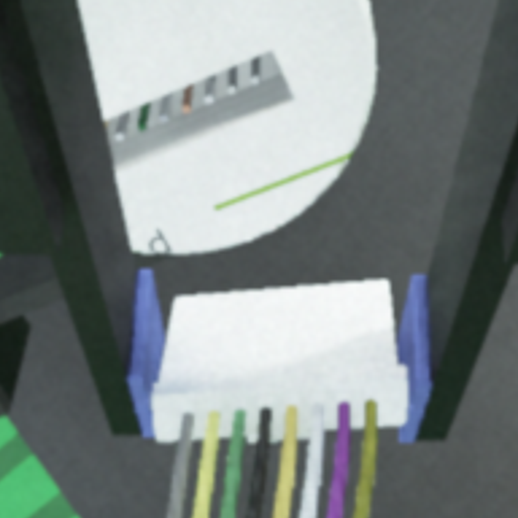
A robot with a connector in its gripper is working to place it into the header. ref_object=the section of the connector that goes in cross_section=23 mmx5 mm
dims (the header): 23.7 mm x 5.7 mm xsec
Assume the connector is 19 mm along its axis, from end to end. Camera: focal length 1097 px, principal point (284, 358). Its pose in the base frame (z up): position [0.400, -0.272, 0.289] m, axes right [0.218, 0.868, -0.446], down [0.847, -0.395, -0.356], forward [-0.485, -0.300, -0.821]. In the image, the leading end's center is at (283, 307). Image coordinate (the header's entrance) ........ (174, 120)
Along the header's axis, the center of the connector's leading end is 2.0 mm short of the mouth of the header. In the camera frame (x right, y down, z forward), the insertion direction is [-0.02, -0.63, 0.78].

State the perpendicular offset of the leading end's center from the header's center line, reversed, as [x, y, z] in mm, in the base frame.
[-9.8, 1.4, 21.9]
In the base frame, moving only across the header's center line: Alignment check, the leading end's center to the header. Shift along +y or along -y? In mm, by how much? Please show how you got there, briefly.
Move right ≈ -12.0 mm, along [0.22, 0.84, -0.50]
Move farther from the camera ≈ -20.7 mm, along [0.34, -0.55, -0.76]
y: -12.0 × 0.84 + -20.7 × -0.55 = 1.3 mm
Answer: +y, 1.3 mm
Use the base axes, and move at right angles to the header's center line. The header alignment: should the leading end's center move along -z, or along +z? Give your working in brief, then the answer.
Move right ≈ -12.0 mm, along [0.22, 0.84, -0.50]
Move farther from the camera ≈ -20.7 mm, along [0.34, -0.55, -0.76]
z: -12.0 × -0.5 + -20.7 × -0.76 = 21.7 mm
Answer: +z
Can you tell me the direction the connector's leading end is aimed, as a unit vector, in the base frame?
[-0.87, -0.01, -0.49]
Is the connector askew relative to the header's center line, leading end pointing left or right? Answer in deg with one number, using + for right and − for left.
2
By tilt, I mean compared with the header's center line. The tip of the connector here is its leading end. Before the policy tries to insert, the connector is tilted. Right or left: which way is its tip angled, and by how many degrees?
Right, 2 degrees
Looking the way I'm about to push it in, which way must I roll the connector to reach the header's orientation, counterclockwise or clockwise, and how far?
Counterclockwise, 17°.
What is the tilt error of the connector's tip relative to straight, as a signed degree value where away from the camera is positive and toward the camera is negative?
+5°
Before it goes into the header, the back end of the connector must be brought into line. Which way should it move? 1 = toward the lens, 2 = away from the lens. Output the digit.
2
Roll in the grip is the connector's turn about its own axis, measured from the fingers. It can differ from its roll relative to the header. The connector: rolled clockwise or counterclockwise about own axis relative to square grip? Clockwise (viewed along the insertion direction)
counterclockwise
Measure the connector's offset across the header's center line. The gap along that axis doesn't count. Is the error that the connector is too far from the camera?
Yes
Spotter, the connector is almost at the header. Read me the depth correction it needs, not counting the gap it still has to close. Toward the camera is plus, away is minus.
+20.7 mm
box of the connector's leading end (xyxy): [176, 279, 389, 334]
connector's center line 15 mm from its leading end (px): (279, 387)
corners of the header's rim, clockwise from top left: (54, 141), (272, 49), (296, 100), (83, 186)
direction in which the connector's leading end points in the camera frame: [0.02, -0.56, 0.83]
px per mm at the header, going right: 10.2
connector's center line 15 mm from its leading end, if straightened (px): (285, 397)
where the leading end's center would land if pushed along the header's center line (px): (283, 296)
